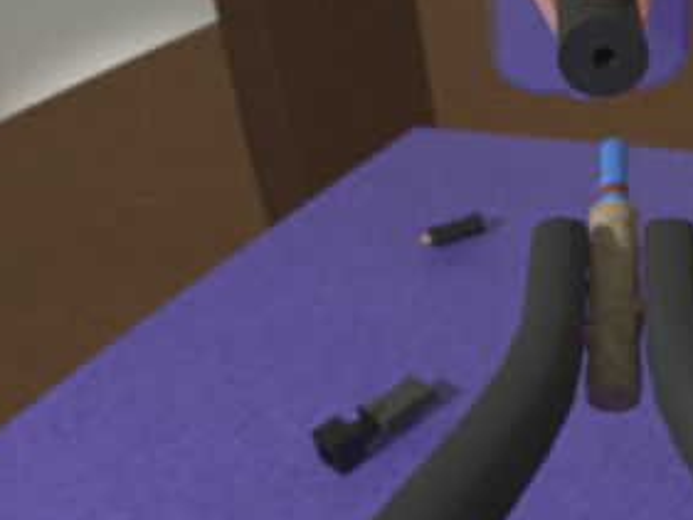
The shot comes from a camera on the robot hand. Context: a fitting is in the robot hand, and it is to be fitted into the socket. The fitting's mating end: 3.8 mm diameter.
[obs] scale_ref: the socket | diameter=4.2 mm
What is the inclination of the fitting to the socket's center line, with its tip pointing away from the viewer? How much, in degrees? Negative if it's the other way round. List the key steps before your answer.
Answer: If it were straight, the fitting would be seen about 34° from end-on
It's seen about 43° from end-on
Its rear end leans 43 - 34 = 9° away from the viewer, so its tip points toward the viewer
So: -9
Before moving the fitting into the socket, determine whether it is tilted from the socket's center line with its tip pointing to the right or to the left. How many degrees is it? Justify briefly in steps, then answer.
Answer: Tip at (615, 148)
30 mm back along its center line: (614, 318)
If it were straight, that would be at (632, 291)
The difference has a component of 22.1 px to the left
At about 8.4 px/mm, that's 22.1 / 8.4 = 2.6 mm
Its rear end leans asin(2.6 / 30) = 5° that way, so its tip points to the right
So: 5° right
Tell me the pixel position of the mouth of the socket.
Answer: (603, 58)
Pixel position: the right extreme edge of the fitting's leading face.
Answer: (628, 147)
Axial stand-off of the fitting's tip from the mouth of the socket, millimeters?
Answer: 27.4 mm
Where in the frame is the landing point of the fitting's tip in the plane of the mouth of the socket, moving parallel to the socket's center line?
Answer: (603, 58)
